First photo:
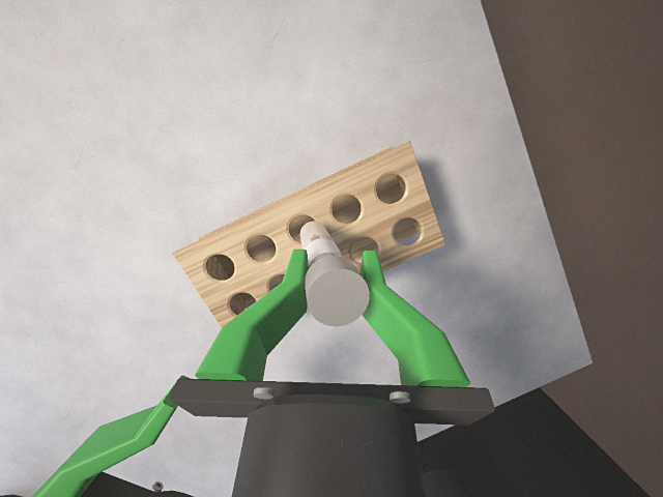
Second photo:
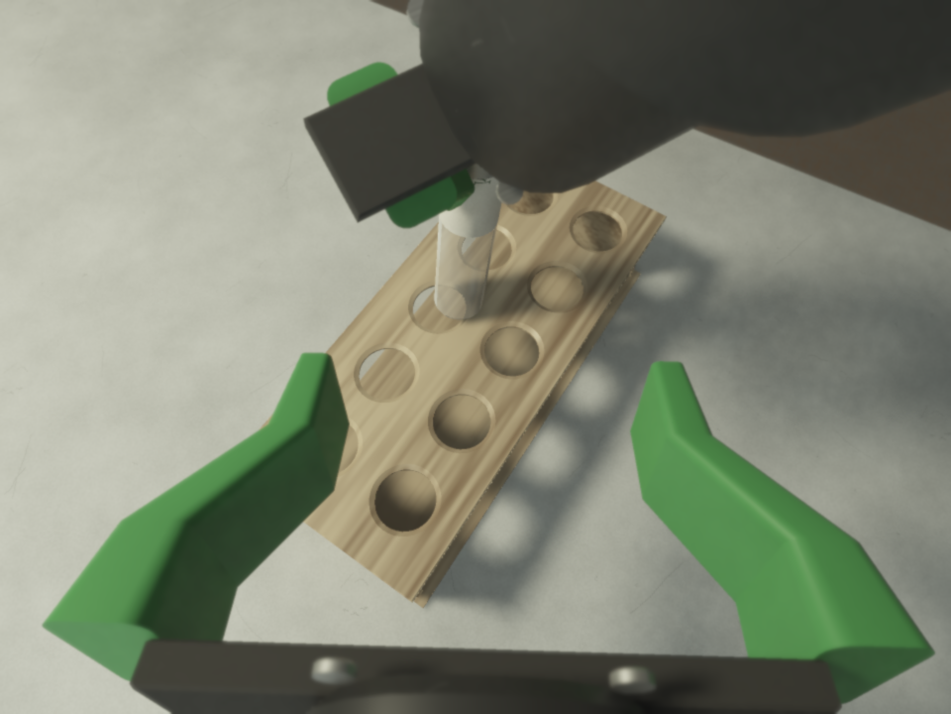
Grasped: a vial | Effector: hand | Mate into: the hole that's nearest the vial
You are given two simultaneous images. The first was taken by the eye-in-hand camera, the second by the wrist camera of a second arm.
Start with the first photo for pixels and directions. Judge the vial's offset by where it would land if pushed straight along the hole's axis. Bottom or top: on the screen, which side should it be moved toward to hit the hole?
top
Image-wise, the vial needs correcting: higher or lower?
Higher
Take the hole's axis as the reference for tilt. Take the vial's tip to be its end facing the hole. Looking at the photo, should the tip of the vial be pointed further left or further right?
It should be pointed further right.
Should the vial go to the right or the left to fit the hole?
It should go to the left.
